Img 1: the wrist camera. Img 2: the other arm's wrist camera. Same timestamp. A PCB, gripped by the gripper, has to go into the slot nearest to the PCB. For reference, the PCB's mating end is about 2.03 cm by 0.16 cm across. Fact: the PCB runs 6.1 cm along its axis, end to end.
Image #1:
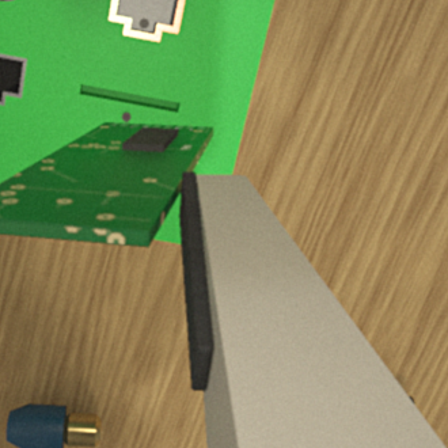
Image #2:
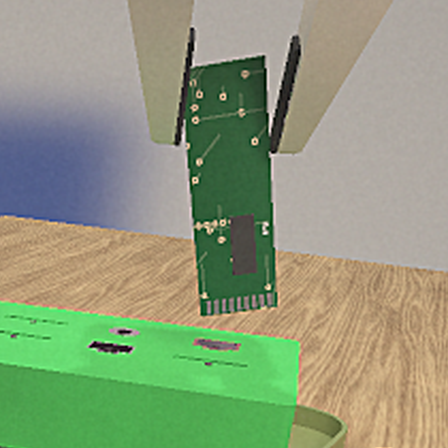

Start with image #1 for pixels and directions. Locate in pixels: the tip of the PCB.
(158, 128)
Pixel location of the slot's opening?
(129, 98)
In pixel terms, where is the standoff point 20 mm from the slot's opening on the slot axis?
(129, 113)
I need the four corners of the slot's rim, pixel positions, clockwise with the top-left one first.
(81, 84), (180, 102), (178, 112), (79, 94)
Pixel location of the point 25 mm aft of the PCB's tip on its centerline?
(128, 155)
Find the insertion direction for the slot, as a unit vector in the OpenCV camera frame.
[0.01, -0.29, 0.96]
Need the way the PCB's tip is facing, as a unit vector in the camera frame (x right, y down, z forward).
[0.23, -0.27, 0.93]
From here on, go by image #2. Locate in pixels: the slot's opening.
(209, 361)
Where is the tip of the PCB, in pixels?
(238, 311)
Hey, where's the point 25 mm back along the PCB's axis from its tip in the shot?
(232, 215)
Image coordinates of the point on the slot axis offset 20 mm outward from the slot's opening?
(220, 290)
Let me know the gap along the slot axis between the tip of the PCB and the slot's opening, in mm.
15.4 mm
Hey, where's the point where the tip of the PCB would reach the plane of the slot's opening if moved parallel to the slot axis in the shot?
(229, 366)
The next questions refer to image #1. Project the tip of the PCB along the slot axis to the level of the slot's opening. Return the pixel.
(155, 115)
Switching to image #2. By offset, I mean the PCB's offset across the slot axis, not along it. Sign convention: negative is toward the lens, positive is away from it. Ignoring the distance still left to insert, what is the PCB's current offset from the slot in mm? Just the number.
-2.7
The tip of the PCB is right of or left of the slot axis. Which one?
Right
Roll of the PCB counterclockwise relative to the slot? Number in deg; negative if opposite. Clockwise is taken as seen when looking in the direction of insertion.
+10
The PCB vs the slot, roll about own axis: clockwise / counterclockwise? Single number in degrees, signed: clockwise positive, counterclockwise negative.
-10
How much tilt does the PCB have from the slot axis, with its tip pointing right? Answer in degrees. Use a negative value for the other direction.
+13
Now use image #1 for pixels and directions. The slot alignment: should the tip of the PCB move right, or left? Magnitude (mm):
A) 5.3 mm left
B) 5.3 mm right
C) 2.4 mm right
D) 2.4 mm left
A
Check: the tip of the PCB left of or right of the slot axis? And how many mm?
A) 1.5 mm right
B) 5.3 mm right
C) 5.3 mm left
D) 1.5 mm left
B
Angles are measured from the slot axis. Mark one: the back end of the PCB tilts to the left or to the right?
left
